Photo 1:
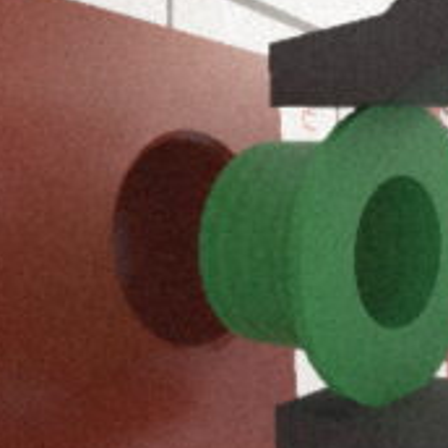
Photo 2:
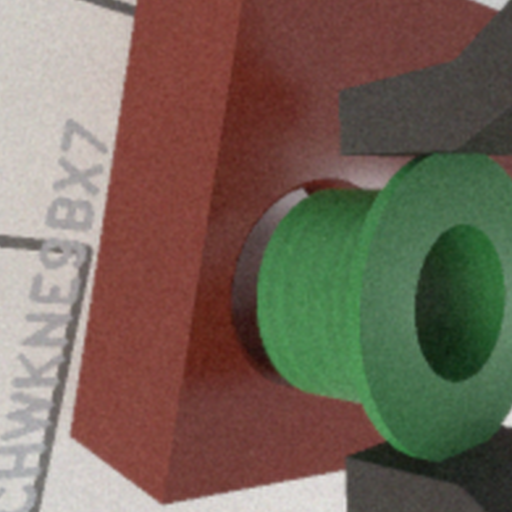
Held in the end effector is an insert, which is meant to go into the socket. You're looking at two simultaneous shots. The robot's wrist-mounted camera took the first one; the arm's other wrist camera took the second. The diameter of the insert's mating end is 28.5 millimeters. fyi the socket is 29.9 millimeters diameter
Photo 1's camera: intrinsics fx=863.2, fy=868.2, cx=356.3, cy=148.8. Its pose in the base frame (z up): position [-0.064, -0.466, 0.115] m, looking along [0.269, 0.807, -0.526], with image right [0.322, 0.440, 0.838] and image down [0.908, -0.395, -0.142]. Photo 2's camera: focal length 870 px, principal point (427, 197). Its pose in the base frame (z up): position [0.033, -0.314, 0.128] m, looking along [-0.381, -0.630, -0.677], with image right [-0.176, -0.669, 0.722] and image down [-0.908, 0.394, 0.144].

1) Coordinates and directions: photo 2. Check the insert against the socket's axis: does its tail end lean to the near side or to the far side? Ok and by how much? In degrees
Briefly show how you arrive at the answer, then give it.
Leading end at (334, 290)
20 mm back along its center line: (449, 301)
If it were straight, that would be at (438, 325)
The difference has a component of 4.8 px to the far side
At about 5.1 px/mm, that's 4.8 / 5.1 = 0.9 mm
Its tail end leans asin(0.9 / 20) = 3° that way, so its leading end points to the near side
Answer: 3° to the far side

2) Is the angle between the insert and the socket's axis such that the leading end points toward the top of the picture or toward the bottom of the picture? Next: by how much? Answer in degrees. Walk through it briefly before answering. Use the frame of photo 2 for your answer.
Leading end at (334, 290)
20 mm back along its center line: (449, 301)
If it were straight, that would be at (438, 325)
The difference has a component of 26.6 px toward the top of the picture
At about 8.06 px/mm, that's 26.6 / 8.06 = 3.3 mm
Its tail end leans asin(3.3 / 20) = 9° that way, so its leading end points toward the bottom of the picture
Answer: 9° down

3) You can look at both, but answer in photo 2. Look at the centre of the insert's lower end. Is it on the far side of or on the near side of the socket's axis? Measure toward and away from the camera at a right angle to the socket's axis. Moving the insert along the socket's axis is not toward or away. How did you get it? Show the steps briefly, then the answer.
Photo 2: leading end at (334, 290), socket at (319, 283)
Photo 1: leading end at (273, 240), socket at (198, 240)
Let g be the gap along the axis, d the offset away from photo 2's camera, and s the offset downward in photo 2
s ≈ 0.4 mm
In photo 2 it looks 2.3 mm out along the axis: 0.67 g + 0.74 d = 2.3
In photo 1 it looks 10.6 mm out along the axis: 0.73 g - 0.65 d + 0.2 s = 10.6
Solving: g = 9.5 mm, d = -5.5 mm
Answer: near side
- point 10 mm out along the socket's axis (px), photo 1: (251, 234)
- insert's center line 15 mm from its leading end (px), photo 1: (356, 247)
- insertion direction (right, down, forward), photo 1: [-0.84, 0.14, 0.53]
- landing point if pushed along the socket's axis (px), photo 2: (292, 276)
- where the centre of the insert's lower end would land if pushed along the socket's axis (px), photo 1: (223, 246)
